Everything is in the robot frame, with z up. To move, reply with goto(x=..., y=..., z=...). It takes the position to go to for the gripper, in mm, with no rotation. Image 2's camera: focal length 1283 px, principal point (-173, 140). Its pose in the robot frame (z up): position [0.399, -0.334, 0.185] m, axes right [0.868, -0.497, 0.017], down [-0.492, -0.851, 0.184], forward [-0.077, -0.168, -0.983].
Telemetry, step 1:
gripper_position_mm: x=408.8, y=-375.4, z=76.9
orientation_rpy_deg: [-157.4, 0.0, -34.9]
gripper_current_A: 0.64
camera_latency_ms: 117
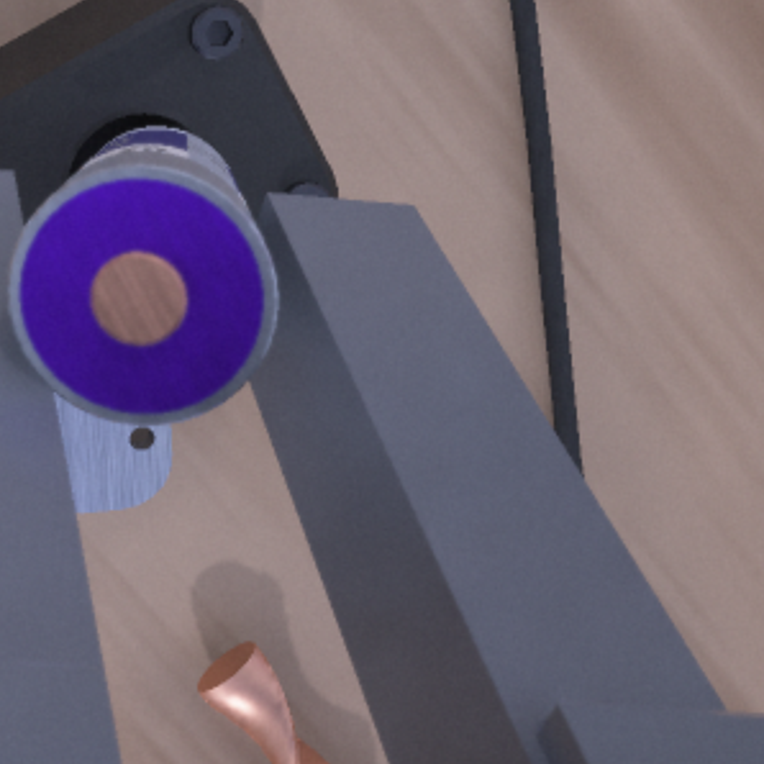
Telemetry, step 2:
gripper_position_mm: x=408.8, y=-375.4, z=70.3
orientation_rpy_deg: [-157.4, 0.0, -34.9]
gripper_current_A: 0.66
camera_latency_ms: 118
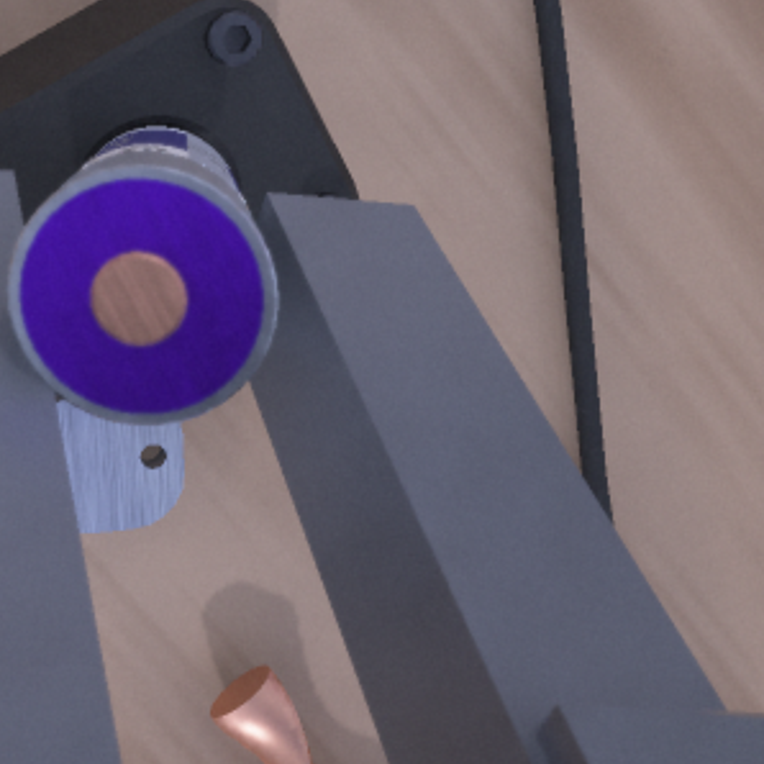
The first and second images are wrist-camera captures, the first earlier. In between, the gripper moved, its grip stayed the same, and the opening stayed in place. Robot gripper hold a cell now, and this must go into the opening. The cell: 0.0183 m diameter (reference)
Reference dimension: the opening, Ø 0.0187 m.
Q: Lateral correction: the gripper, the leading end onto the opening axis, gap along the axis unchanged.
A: goto(x=409.5, y=-376.3, z=70.3)
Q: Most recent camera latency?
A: 118 ms
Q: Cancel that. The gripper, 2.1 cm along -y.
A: goto(x=408.8, y=-396.4, z=70.3)
